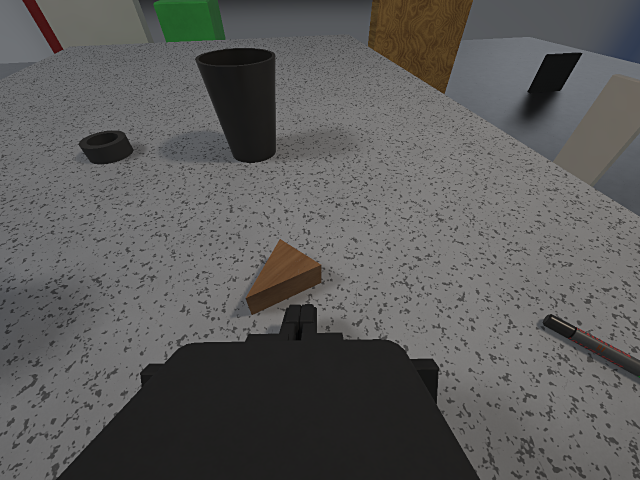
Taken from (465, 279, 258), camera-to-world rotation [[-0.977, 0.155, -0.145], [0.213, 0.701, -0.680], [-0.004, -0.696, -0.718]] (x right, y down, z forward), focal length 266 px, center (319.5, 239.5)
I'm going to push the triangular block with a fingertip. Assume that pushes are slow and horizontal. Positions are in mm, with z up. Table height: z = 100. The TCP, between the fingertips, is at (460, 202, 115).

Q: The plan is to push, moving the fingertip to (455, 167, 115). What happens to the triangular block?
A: It slides, and turns counterclockwise by about 20° (seen from above).
